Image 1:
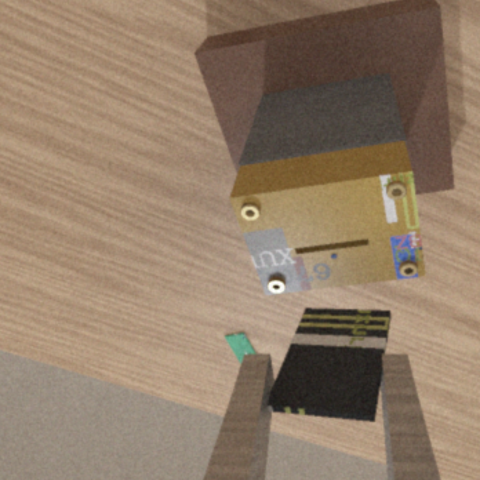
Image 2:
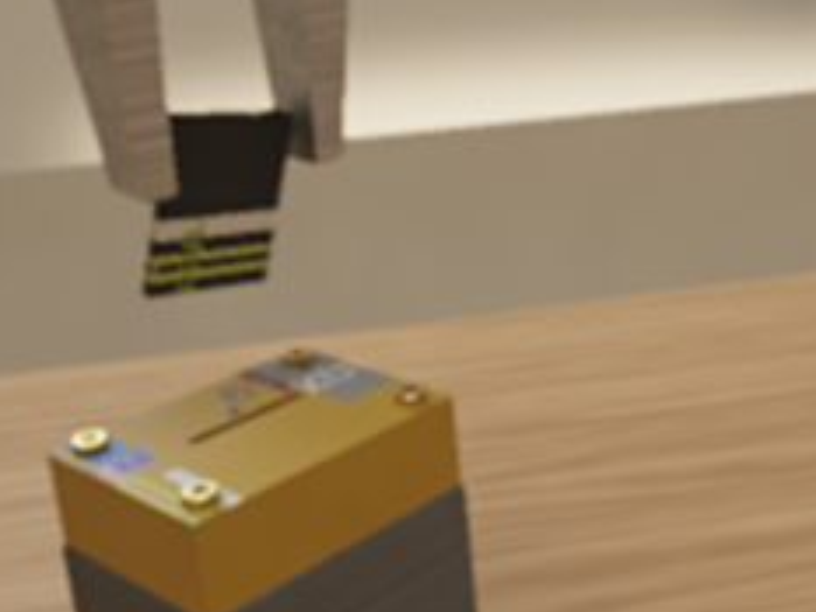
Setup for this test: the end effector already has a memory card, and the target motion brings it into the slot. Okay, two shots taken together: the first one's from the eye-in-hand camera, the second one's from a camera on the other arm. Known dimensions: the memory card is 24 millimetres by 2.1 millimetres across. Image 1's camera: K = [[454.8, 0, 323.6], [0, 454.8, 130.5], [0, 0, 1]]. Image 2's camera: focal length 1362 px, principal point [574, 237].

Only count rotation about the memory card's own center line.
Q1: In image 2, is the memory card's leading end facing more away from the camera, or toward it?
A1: away

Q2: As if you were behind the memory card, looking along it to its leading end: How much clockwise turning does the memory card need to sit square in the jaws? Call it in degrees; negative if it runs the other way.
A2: 7
